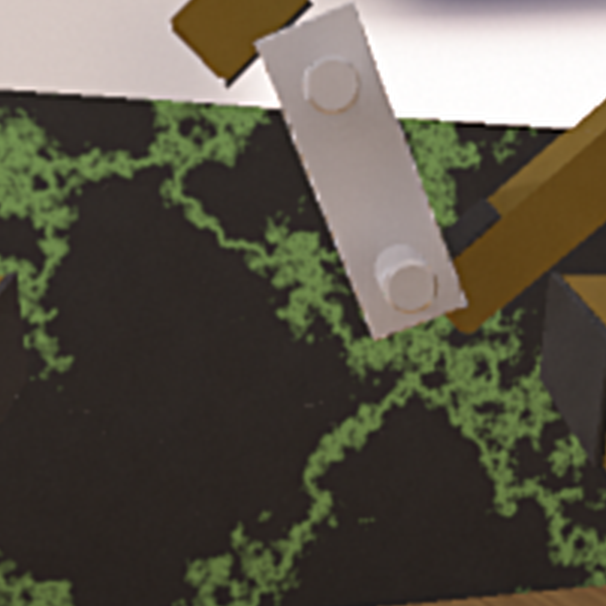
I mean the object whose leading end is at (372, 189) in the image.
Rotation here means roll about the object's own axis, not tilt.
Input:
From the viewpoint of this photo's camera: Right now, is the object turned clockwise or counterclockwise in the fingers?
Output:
clockwise

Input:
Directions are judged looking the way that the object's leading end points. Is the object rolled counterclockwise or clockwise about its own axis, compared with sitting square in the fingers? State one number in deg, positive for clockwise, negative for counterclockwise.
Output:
-21

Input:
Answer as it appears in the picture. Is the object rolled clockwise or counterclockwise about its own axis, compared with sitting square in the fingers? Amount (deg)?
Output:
21° clockwise

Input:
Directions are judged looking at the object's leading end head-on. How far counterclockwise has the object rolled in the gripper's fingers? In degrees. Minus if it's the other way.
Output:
-21
